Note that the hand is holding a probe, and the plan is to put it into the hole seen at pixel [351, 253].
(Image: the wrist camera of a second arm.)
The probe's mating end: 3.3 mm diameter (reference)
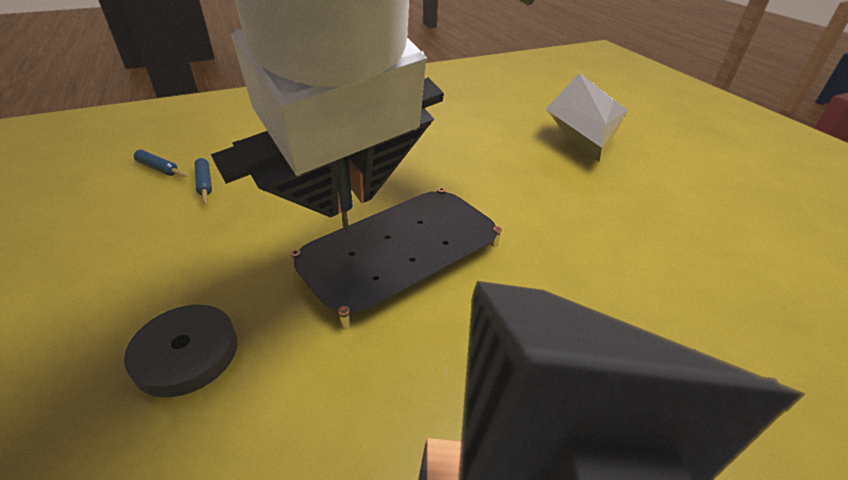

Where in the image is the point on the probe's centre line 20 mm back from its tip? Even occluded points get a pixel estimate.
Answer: (343, 204)
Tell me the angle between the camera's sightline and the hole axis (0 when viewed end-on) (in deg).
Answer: 49
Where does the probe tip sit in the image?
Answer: (346, 232)
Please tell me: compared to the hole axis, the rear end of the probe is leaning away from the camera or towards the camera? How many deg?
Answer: 2 deg away
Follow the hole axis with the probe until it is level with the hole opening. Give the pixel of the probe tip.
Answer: (347, 244)
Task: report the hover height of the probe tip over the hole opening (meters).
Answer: 0.0086
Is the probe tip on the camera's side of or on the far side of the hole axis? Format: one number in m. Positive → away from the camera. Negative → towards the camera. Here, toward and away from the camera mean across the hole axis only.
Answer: 0.0090
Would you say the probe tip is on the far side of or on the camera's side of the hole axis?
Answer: Far side
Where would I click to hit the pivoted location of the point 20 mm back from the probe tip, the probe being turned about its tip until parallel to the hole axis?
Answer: (343, 205)
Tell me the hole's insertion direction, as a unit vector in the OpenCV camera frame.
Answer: [-0.02, 0.77, 0.64]
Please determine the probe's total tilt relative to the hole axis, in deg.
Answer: 2
